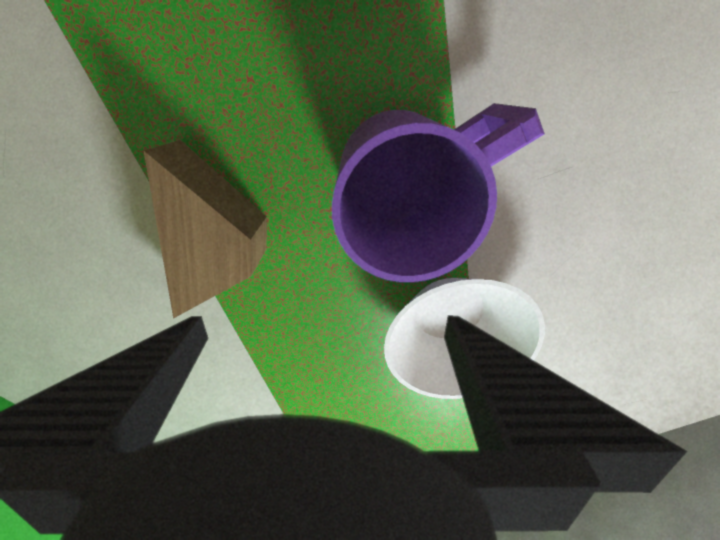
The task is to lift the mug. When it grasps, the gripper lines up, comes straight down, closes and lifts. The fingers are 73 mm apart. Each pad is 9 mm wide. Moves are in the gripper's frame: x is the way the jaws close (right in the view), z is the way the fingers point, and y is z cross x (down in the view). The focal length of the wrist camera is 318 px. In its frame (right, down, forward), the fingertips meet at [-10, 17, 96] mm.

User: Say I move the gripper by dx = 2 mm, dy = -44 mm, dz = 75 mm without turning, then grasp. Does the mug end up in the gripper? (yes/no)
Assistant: no

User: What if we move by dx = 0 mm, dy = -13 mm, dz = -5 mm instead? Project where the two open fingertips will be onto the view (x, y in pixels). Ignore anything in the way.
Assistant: [185, 303] and [456, 302]

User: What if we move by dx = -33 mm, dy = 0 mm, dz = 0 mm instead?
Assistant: [96, 327] and [337, 326]

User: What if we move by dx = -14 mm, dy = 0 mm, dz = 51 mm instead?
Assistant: [221, 251] and [386, 251]

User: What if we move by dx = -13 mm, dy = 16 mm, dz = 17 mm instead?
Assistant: [200, 330] and [395, 329]
